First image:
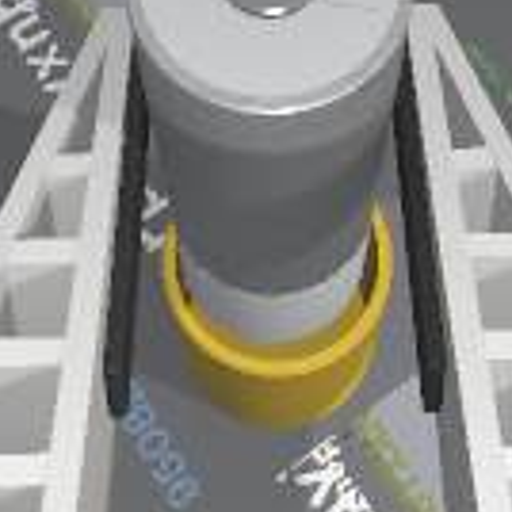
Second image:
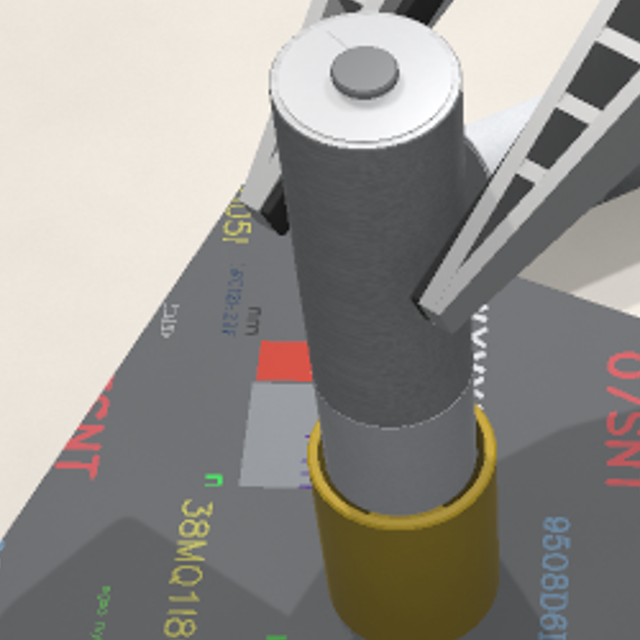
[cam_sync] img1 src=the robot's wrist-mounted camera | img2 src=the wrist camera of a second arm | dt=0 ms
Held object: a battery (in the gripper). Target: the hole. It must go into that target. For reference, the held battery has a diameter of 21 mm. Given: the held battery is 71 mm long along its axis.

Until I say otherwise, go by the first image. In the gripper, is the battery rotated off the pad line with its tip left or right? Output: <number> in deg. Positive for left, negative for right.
0

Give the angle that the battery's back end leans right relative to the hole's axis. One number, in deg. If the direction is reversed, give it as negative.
0

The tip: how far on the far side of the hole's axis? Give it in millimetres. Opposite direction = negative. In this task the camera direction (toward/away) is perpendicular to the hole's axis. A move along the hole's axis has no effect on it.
0.8

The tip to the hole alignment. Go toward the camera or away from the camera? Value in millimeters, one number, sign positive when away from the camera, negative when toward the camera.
-0.8
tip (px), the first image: [272, 248]
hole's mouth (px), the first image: [277, 255]
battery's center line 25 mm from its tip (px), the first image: [271, 177]
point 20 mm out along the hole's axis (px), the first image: [276, 200]
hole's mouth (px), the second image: [401, 449]
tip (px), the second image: [401, 454]
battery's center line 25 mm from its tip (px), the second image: [390, 340]
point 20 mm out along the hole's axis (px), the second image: [393, 359]
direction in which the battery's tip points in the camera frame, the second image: [-0.02, 0.51, 0.86]
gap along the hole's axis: 0.2 mm
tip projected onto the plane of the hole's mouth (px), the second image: [401, 455]
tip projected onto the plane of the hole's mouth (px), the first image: [272, 248]
